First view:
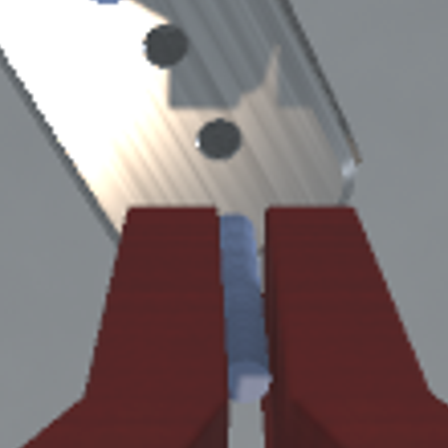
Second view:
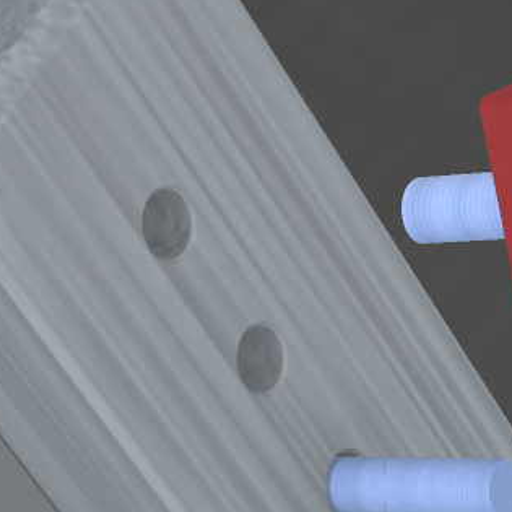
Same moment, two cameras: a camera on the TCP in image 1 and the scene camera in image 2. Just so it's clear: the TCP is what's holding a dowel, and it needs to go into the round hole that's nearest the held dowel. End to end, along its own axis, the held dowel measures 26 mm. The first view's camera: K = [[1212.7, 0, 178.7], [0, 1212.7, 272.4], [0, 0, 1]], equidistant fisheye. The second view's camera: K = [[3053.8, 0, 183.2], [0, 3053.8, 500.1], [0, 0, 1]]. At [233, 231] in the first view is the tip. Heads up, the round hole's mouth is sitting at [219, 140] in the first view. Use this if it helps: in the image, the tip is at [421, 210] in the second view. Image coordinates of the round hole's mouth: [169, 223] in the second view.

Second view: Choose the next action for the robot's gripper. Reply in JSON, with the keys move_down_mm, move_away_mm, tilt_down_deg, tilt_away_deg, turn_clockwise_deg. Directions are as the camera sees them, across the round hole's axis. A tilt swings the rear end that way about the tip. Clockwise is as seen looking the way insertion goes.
{"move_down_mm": -0.1, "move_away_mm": 0.0, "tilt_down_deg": 0, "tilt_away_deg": -2, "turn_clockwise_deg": 0}
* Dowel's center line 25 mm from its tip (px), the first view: [244, 372]
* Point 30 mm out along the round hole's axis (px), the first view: [238, 267]
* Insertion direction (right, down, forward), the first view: [-0.03, -0.51, 0.86]
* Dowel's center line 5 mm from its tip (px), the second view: [483, 206]
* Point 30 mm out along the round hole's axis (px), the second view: [508, 204]
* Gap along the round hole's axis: 22.9 mm
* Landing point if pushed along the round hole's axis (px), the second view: [170, 225]
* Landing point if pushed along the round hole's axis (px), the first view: [219, 139]
